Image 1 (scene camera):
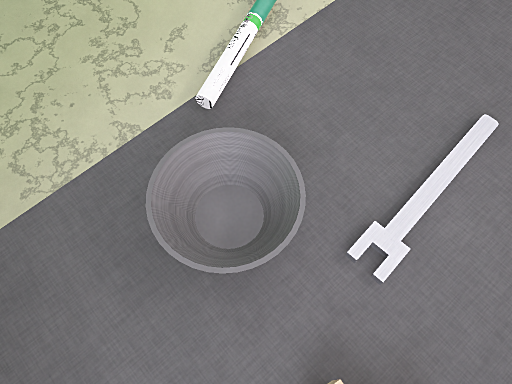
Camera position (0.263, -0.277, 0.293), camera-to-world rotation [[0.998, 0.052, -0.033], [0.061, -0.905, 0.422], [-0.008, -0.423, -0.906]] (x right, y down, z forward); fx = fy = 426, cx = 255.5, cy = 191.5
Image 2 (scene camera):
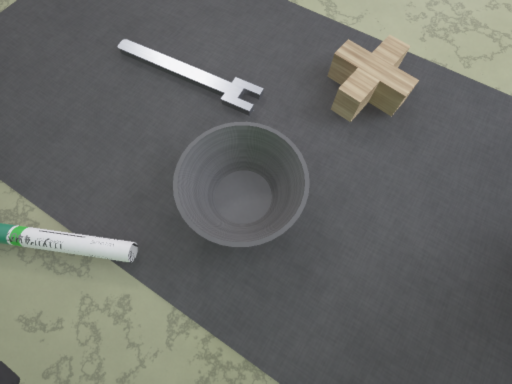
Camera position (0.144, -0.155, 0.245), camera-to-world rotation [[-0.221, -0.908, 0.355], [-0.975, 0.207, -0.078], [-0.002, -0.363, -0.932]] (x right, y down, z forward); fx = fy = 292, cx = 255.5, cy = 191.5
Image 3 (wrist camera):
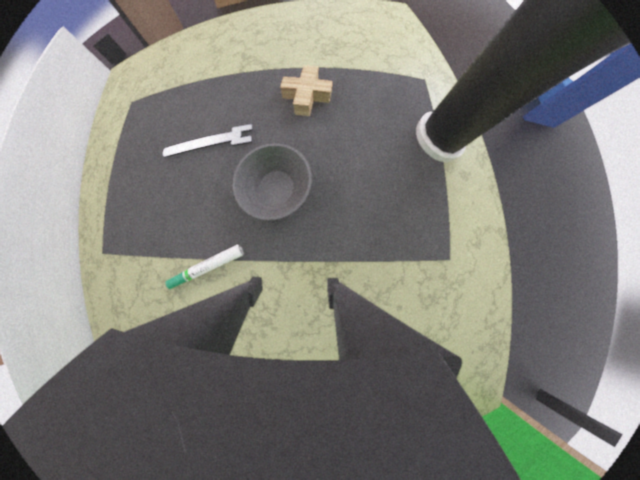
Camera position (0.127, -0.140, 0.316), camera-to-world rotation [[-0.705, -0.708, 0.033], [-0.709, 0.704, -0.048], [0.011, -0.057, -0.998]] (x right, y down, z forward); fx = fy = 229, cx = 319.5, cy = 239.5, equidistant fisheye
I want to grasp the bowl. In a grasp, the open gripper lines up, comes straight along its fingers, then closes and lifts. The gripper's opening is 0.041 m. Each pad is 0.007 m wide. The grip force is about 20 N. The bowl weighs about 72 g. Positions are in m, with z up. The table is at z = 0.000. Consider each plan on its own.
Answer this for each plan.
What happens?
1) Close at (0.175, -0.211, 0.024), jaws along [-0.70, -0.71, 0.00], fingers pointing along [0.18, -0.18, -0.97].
A finger hits the bowl on the way in.
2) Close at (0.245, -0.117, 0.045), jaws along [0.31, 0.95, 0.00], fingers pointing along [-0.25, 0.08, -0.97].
The fingers miss it, and close on air.
